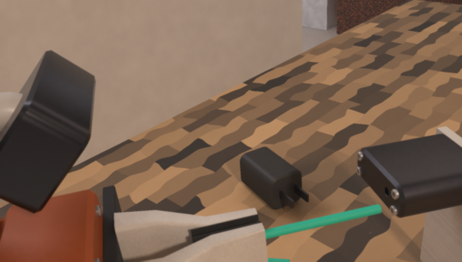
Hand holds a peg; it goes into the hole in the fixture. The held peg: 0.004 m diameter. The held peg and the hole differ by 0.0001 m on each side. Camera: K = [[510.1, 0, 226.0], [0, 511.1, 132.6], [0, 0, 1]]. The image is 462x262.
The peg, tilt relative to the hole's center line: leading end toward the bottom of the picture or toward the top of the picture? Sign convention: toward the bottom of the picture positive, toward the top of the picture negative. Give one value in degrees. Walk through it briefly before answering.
Leading end at [380, 208]
30 mm back along its center line: [313, 223]
If it were straight, that would be at [314, 221]
The difference has a component of 1.5 px toward the bottom of the picture
At about 2.41 px/mm, that's 1.5 / 2.41 = 0.6 mm
Its rear end leans asin(0.6 / 30) = 1° that way, so its leading end points toward the top of the picture
=> -1
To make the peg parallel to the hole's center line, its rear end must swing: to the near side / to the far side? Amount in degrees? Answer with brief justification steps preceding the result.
If it were straight, the peg would be seen about 66° from end-on
It's seen about 72° from end-on
Its rear end leans 72 - 66 = 6° to the far side, so its leading end points to the near side
=> near side, 6 degrees
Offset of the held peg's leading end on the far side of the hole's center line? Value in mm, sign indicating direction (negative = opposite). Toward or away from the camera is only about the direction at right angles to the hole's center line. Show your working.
Leading end at [380, 208], hole at [386, 191]
Gap along the axis ≈ 12.7 mm
Pushed straight in, it lands at [407, 202]
Its miss has a component of 17.6 px to the near side
Scale that way ≈ 0.99 px/mm
Offset = 17.6 / 0.99 = 17.8 mm
=> -17.8
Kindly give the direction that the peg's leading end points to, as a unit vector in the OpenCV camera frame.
[0.98, -0.21, 0.06]
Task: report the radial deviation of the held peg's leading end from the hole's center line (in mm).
19.0 mm
